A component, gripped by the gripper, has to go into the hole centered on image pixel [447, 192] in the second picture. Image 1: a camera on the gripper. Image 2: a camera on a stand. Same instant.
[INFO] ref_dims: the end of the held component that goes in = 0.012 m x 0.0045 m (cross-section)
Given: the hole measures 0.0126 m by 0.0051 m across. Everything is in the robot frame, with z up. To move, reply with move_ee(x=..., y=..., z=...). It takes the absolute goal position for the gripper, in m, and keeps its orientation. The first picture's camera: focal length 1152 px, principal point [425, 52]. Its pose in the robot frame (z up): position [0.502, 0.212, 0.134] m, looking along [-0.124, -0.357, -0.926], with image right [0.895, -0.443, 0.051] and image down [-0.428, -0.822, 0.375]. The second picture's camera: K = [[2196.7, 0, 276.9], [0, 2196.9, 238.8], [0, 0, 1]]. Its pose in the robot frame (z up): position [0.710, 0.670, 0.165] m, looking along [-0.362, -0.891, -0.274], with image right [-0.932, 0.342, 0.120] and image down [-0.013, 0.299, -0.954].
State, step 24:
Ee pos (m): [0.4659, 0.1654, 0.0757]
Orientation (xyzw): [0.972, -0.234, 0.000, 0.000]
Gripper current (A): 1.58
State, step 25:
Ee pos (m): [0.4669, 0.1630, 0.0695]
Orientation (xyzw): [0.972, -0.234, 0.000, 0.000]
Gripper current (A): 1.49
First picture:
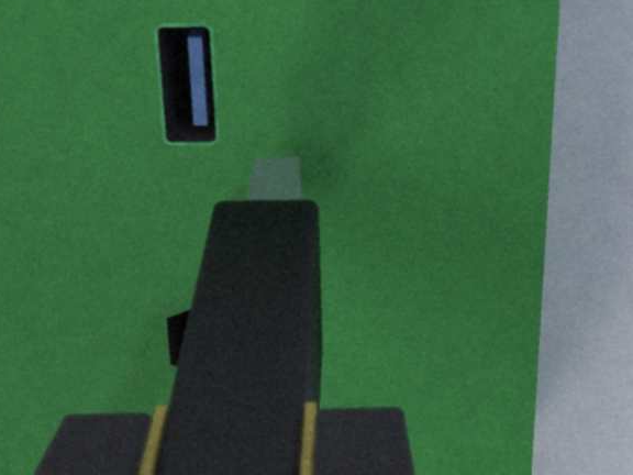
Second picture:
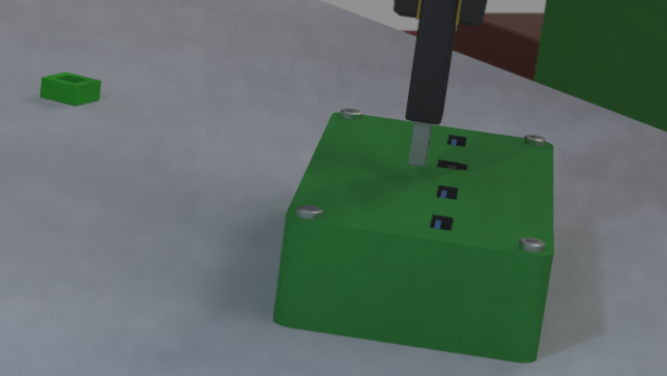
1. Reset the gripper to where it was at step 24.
move_ee(x=0.4659, y=0.1654, z=0.0757)

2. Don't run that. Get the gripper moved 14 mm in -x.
move_ee(x=0.4529, y=0.1630, z=0.0695)

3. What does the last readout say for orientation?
[0.972, -0.234, 0.000, 0.000]
